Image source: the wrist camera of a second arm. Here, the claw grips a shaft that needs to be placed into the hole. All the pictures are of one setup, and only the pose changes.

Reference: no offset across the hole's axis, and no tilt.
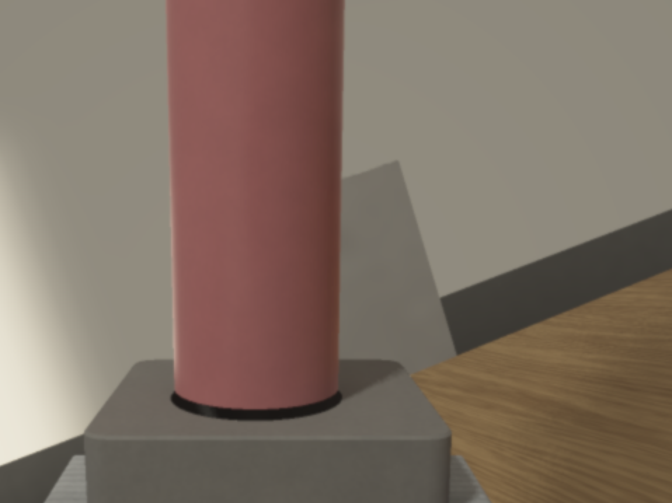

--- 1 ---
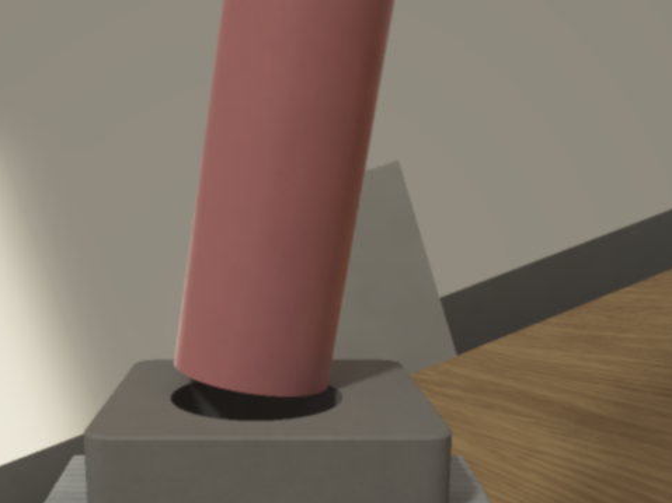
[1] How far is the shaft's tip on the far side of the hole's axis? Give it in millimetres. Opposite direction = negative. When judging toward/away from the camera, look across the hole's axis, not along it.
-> 5.7
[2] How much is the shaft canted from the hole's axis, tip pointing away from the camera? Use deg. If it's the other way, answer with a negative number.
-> 0
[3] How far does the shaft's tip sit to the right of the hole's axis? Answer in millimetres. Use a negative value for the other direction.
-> -0.8
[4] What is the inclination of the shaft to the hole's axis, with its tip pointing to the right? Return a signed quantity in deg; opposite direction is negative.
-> -9
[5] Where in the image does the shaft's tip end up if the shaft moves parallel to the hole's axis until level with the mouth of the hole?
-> (251, 384)
